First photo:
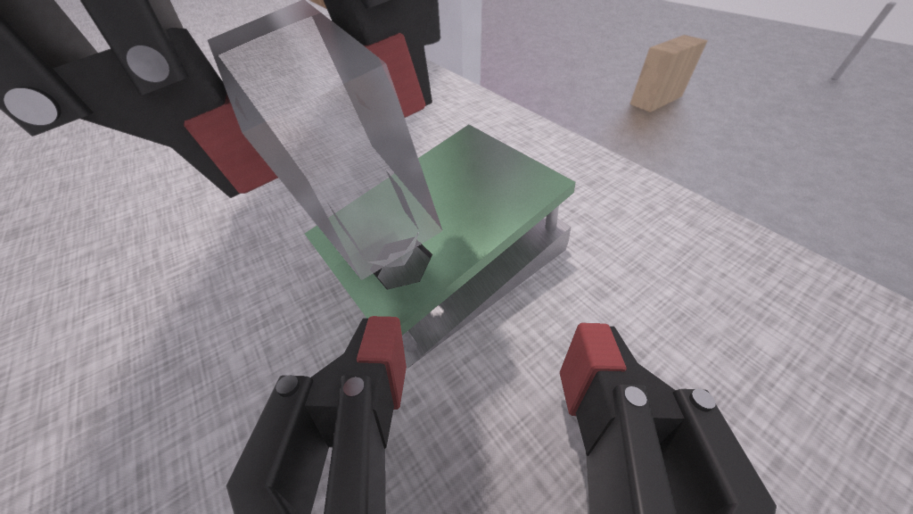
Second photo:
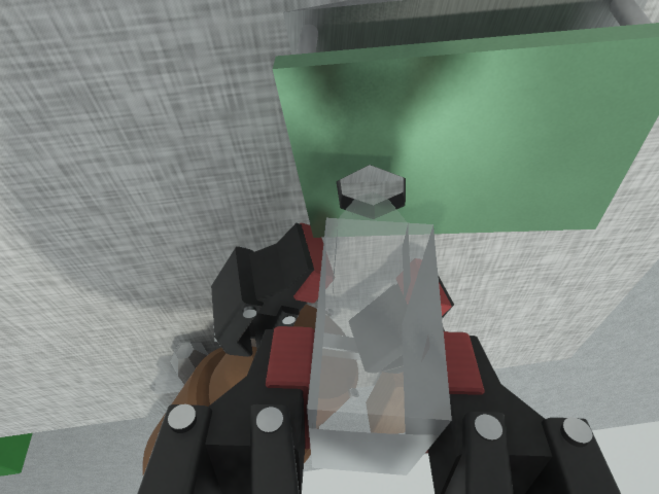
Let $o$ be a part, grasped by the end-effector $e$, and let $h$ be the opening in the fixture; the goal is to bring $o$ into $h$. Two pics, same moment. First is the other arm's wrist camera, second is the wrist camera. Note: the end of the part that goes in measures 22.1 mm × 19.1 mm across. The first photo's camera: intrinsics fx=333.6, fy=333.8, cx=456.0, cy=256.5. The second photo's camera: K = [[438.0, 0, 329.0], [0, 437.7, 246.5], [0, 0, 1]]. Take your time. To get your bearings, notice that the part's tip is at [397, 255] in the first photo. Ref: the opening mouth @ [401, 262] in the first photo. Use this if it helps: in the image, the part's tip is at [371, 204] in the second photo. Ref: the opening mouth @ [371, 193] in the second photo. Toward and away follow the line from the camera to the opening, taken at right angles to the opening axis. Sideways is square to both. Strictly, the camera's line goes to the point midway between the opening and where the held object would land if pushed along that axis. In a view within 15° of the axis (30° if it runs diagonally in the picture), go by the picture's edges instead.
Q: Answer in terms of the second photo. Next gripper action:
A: Turn the part 8 deg counterclockwise, as seen from its back end. Then guide it straight in.

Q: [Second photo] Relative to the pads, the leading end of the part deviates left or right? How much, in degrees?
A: Right, 2 deg
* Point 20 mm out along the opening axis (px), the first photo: [381, 226]
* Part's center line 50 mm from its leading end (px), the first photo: [328, 133]
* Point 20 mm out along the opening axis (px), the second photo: [371, 245]
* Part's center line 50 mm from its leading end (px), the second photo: [368, 364]
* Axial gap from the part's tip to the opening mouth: 4.3 mm
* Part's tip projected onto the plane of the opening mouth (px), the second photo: [371, 193]
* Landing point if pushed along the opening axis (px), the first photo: [401, 262]
